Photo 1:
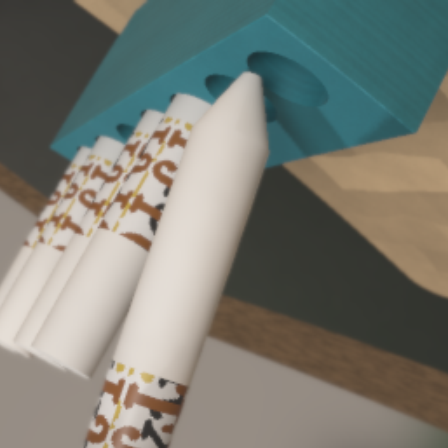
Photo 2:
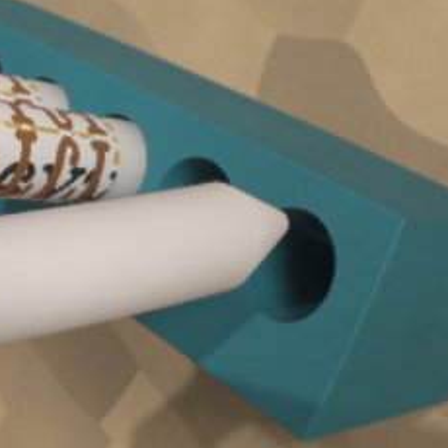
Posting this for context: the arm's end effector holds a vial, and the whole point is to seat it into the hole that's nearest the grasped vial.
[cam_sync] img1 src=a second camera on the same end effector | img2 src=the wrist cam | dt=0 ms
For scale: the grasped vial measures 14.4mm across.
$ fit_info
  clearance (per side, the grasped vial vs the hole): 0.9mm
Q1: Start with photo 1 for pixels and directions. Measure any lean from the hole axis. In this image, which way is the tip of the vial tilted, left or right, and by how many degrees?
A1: Left, 11 degrees

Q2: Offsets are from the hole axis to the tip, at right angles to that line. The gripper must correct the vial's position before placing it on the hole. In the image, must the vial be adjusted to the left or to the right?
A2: To the right

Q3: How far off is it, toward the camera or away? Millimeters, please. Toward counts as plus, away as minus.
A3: -1.2 mm

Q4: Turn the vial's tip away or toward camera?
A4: away
